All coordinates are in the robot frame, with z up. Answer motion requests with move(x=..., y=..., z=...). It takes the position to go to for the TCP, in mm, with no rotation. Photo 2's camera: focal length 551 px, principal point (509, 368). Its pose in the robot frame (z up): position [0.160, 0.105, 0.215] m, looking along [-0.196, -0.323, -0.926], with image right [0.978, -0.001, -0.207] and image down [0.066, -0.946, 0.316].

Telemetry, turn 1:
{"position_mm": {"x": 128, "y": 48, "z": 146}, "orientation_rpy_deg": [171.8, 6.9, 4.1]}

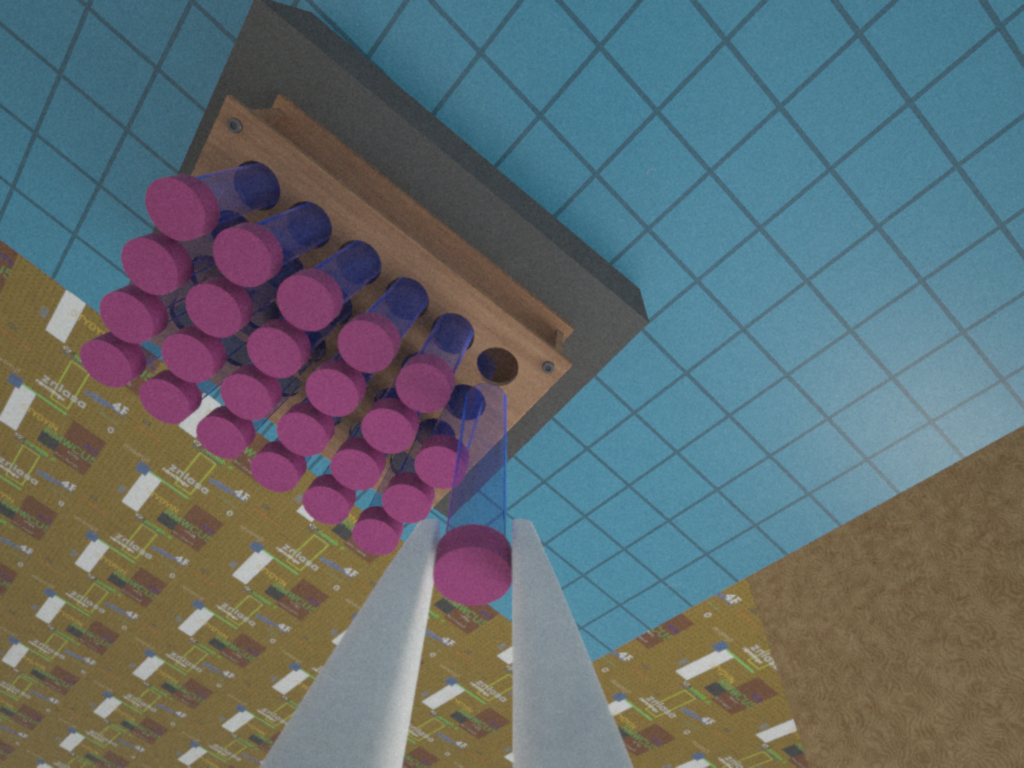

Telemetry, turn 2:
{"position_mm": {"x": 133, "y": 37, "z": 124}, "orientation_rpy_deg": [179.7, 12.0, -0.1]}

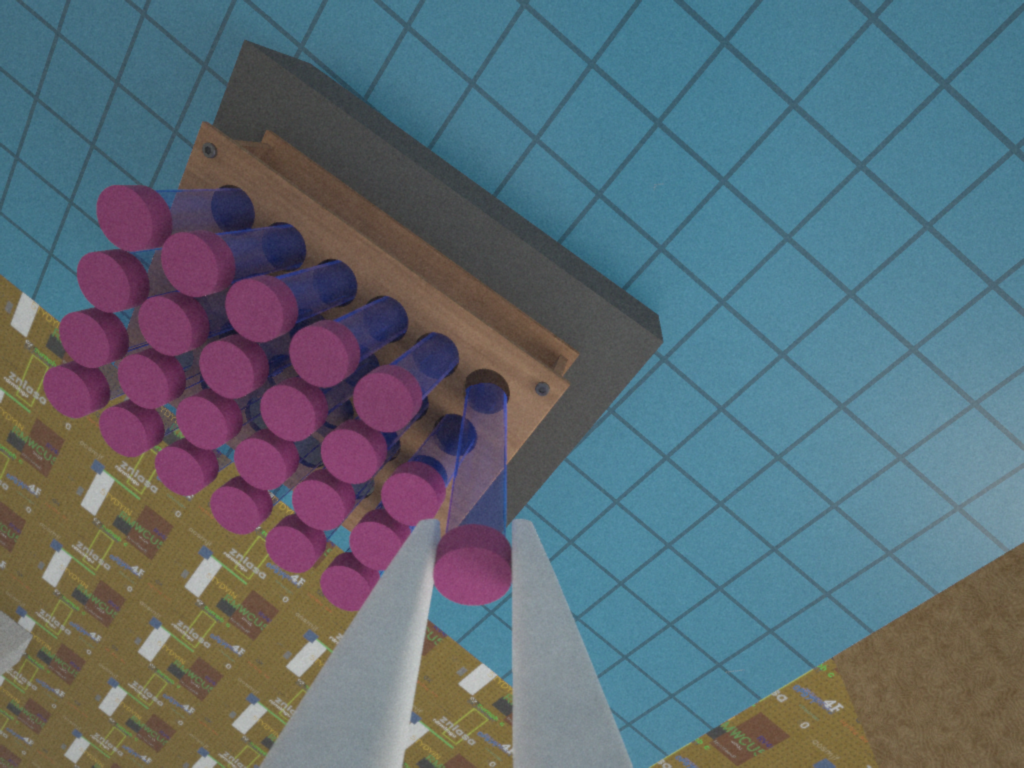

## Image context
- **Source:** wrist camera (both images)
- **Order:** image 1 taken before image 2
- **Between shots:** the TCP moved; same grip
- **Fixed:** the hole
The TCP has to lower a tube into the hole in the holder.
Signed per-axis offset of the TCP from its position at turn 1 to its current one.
{"x": 5, "y": -11, "z": -22}
